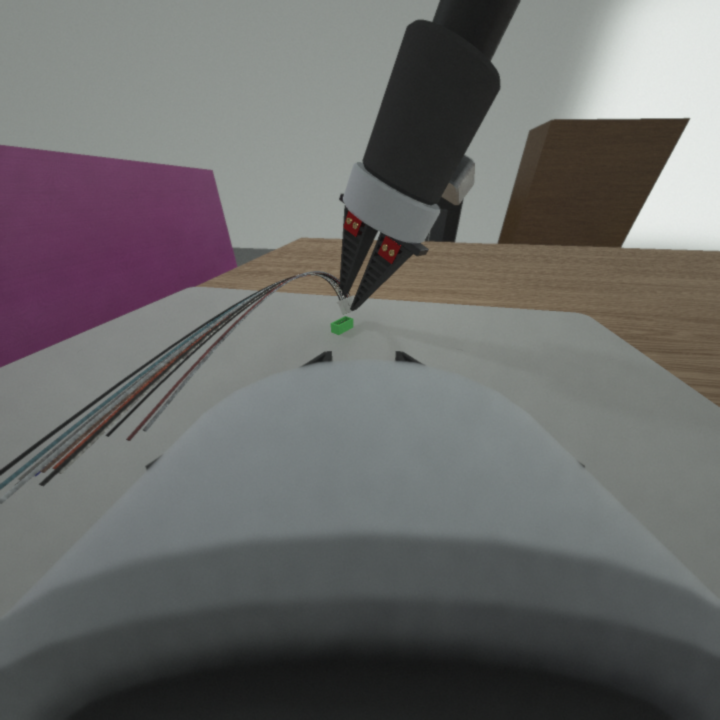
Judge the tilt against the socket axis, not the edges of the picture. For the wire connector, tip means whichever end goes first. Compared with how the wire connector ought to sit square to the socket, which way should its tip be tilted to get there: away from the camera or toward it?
Away from the camera
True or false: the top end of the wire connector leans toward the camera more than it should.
False
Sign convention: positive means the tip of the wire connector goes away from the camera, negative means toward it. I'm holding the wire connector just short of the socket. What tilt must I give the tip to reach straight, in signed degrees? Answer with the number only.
20
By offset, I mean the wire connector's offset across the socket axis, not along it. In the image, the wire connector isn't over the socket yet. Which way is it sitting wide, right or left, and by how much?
Right, 9.6 mm
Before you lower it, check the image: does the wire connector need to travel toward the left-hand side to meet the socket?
Yes
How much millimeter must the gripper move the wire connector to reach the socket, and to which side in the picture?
9.6 mm to the left
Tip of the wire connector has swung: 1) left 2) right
2
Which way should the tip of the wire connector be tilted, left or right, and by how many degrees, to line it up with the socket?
Left, 20 degrees
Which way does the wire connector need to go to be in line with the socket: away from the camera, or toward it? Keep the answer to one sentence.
It needs to go toward the camera.
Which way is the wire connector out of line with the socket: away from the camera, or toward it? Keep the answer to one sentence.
It is out of line away from the camera.
